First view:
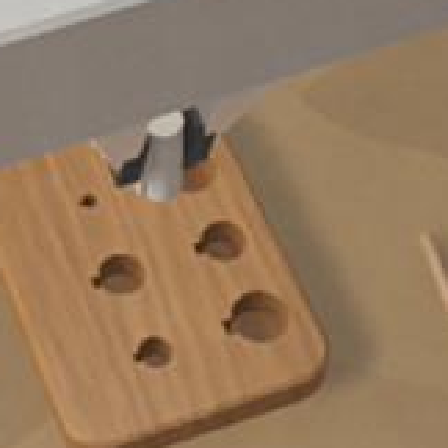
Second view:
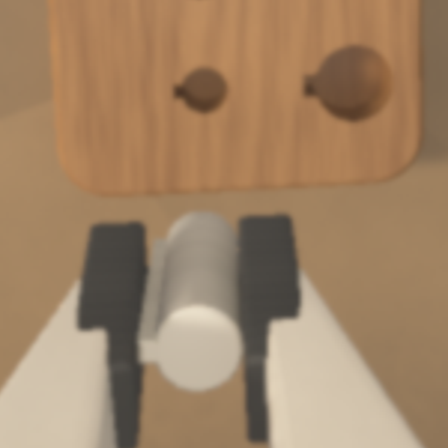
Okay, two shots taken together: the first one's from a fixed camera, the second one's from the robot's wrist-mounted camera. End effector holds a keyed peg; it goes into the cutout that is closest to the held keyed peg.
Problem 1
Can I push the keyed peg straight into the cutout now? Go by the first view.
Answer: Yes. It's lined up and straight, so slide it straight in.
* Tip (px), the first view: [161, 186]
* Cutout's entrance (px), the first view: [155, 351]
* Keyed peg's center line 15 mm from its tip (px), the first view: [162, 150]
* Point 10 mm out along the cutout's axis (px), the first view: [156, 333]
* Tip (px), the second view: [202, 245]
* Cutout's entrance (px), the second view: [204, 90]
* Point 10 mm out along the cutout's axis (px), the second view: [204, 103]
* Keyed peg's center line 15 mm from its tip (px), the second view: [200, 298]
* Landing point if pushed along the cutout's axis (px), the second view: [205, 89]
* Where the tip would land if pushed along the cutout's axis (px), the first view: [155, 350]
